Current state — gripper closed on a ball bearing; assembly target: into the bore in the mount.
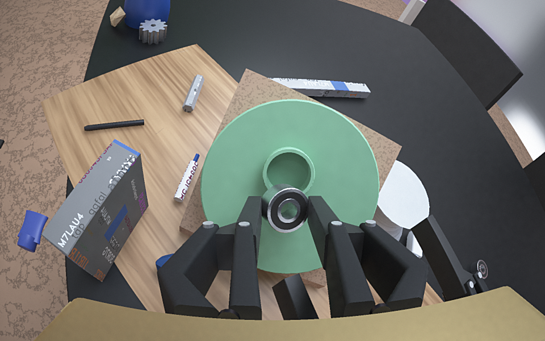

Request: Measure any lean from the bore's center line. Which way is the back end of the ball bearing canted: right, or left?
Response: It's canted right.

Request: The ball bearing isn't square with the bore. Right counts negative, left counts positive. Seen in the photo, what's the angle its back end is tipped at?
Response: -21°

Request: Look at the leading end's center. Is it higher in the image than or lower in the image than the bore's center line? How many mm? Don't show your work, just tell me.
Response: lower, 18 mm

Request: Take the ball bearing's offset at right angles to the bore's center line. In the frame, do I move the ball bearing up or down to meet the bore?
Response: up
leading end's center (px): (280, 205)
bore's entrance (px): (288, 174)
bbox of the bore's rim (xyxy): [266, 152, 311, 196]
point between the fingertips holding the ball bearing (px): (284, 209)
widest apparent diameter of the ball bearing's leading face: 44 px
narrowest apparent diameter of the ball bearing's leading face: 38 px
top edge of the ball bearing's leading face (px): (280, 183)
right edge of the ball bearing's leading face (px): (300, 202)
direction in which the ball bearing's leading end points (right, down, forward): [-0.36, -0.16, 0.92]
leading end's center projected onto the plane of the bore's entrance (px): (280, 202)
